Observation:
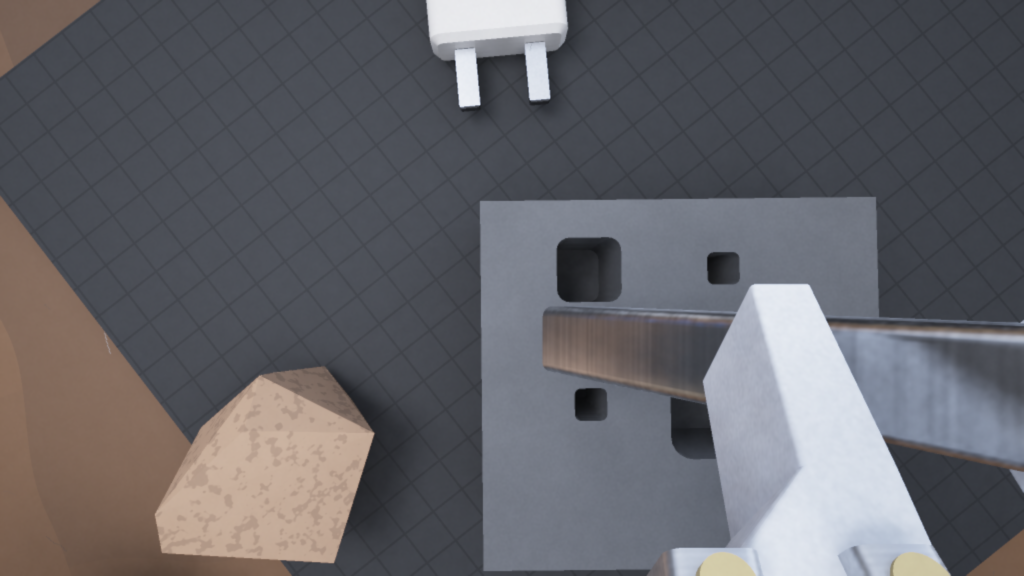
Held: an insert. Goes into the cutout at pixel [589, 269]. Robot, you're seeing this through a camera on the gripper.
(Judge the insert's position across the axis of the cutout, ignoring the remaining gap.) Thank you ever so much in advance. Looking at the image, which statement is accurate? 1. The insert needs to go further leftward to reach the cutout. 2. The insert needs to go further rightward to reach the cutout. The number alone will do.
2

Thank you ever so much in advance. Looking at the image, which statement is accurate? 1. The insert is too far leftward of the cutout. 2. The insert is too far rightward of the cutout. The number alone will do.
1

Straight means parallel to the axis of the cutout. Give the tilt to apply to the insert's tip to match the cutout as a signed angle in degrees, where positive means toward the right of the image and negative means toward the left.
+31°

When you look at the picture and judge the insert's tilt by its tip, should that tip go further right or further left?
The tip should go further right.

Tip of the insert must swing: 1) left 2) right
2

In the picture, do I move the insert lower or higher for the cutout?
Move it higher in the picture.

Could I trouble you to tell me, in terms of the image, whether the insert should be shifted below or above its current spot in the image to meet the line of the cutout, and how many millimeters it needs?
Above, 16.9 mm
